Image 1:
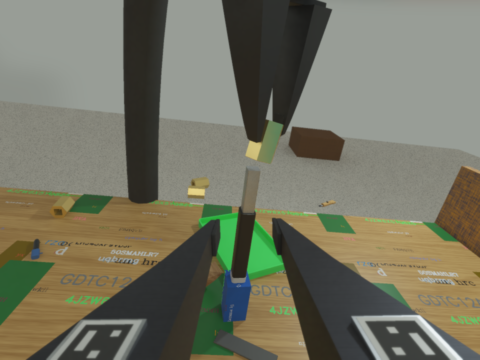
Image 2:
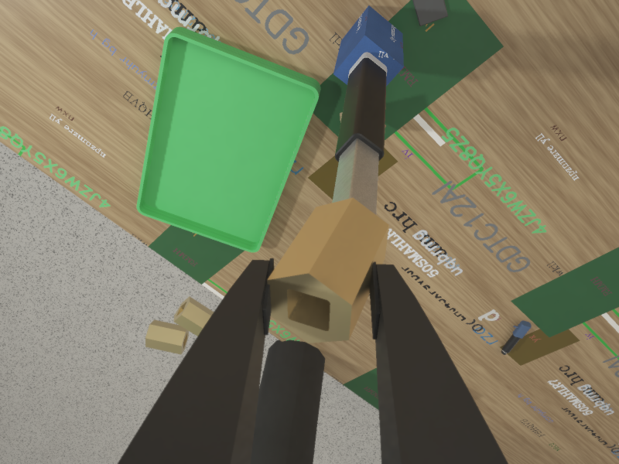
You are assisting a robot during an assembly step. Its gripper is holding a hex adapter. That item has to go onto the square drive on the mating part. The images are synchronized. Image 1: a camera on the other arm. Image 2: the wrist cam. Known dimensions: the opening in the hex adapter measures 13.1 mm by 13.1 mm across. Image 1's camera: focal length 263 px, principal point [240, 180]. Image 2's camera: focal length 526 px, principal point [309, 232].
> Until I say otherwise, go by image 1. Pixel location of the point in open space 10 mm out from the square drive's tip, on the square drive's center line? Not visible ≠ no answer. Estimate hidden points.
[254, 159]

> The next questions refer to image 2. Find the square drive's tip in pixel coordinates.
[352, 224]

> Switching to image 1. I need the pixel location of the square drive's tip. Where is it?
[253, 168]

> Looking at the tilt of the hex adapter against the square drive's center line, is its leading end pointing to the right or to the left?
Left

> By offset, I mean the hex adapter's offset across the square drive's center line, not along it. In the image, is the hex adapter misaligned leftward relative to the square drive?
No

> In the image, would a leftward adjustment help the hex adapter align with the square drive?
Yes

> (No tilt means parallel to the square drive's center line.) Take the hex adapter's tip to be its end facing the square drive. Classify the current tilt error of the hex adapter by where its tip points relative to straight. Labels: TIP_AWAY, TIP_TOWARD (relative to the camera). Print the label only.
TIP_TOWARD

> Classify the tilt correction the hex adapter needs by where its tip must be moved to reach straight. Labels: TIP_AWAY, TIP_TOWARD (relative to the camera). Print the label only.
TIP_AWAY

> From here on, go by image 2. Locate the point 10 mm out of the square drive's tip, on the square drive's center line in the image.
[350, 241]

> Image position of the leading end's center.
[350, 232]

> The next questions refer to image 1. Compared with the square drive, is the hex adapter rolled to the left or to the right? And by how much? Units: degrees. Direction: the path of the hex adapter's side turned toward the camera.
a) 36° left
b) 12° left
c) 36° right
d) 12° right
c

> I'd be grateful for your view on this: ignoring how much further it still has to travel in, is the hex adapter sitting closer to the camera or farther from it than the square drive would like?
closer

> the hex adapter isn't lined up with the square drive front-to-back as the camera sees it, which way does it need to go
back, away from the camera

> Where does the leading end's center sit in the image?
[258, 159]

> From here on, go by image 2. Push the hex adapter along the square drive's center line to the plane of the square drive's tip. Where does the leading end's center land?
[352, 212]

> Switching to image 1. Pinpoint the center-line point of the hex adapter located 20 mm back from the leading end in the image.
[264, 139]

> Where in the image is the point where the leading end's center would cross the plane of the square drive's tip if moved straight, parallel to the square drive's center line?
[257, 170]
